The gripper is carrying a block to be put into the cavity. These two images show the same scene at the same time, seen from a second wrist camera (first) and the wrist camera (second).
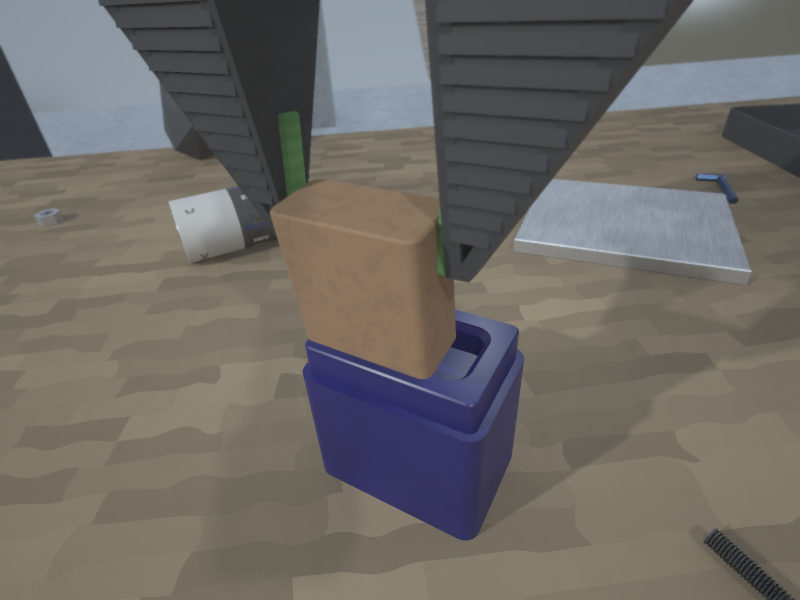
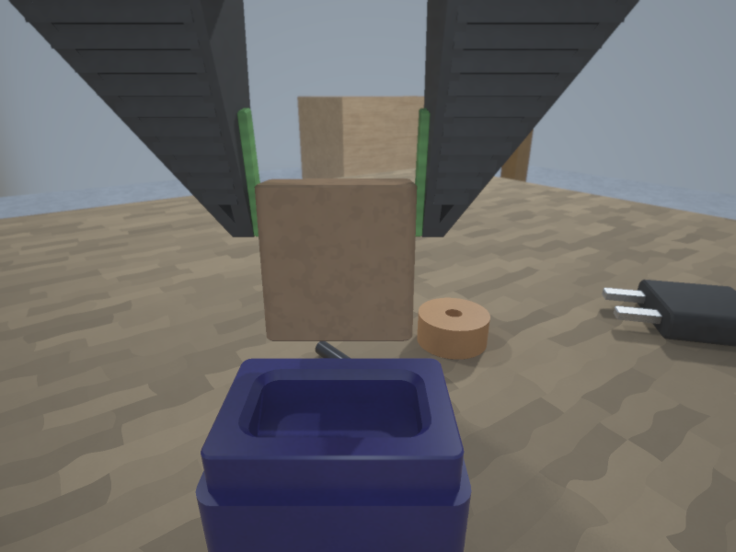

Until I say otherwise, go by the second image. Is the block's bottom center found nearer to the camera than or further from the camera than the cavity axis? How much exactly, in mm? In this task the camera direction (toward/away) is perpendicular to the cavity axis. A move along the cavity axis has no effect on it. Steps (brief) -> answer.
The second image: bottom at (341, 327), cavity at (337, 399)
The first image: bottom at (380, 336), cavity at (411, 335)
Let g be the gap along the axis, d the offset away from the second image's camera, and s the offset to the right in the second image
s ≈ 1.3 mm
In the second image it looks 15.2 mm out along the axis: 0.78 g + 0.63 d - 0.01 s = 15.2
In the first image it looks 0.1 mm out along the axis: 0.78 g - 0.56 d + 0.27 s = 0.1
Solving: g = 9.0 mm, d = 13.0 mm
Answer: 13.0 mm further

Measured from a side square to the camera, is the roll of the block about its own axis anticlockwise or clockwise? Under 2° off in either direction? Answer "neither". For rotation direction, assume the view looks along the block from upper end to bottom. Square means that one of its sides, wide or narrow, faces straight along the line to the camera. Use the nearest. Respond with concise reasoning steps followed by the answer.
Across its bottom, its midline runs from (274, 327) to (408, 327)
Square to the camera, that would run from (273, 329) to (407, 325)
So it's rolled about 4° clockwise
Answer: Clockwise

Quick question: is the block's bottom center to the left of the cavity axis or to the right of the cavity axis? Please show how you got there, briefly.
Bottom at (341, 327), cavity at (337, 399)
Gap along the axis ≈ 9.0 mm
Pushed straight in, it lands at (342, 362)
Its miss has a component of 6.0 px to the right
Scale that way ≈ 4.7 px/mm
Offset = 6.0 / 4.7 = 1.3 mm
Answer: Right

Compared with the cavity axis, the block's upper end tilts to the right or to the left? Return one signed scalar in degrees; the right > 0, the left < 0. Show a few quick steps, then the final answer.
Bottom at (341, 327)
30 mm back along its center line: (337, 188)
If it were straight, that would be at (337, 190)
The difference has a component of 0.7 px to the right
At about 5.13 px/mm, that's 0.7 / 5.13 = 0.1 mm
Its upper end leans asin(0.1 / 30) = 0° that way
Answer: 0

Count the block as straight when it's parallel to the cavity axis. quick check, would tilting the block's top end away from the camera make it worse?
yes

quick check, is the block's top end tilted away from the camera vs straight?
yes
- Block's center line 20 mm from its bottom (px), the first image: (367, 260)
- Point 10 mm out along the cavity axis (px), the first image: (410, 302)
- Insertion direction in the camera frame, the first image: [0.05, 0.82, 0.56]
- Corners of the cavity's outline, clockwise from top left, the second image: (264, 373), (415, 373), (424, 430), (243, 430)
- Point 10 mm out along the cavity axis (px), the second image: (335, 357)
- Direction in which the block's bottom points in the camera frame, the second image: [0.00, 0.95, 0.30]
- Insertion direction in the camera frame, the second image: [0.00, 0.92, 0.39]
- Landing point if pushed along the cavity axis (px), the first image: (383, 368)

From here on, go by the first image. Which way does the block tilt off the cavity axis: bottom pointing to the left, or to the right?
Right

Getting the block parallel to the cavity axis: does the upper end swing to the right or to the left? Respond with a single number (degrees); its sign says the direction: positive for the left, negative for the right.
-3
